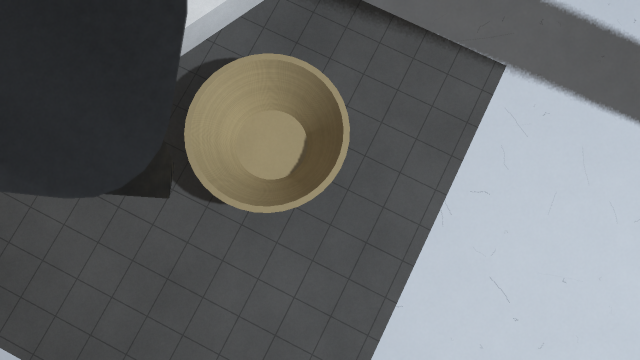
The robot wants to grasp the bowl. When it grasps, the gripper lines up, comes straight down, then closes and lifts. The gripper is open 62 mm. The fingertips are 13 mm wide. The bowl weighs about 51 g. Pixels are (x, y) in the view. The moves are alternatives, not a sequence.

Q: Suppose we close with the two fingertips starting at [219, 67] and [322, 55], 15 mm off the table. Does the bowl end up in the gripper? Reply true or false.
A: false

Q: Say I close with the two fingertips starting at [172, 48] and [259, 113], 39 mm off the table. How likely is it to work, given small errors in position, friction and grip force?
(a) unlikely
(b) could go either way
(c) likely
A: a
